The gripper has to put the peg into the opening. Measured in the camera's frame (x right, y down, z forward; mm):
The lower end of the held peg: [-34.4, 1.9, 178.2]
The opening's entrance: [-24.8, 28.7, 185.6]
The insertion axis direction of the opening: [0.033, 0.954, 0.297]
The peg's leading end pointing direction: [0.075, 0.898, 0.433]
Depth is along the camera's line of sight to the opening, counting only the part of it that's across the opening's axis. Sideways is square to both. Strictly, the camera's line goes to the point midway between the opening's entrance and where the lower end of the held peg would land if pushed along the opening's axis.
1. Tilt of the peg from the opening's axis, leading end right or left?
right

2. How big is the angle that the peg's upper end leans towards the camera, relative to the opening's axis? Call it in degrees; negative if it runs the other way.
+8

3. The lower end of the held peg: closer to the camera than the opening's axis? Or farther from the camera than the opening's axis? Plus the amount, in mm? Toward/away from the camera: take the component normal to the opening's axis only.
3 mm farther

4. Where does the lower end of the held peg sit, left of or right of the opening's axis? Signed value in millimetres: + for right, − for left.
-8
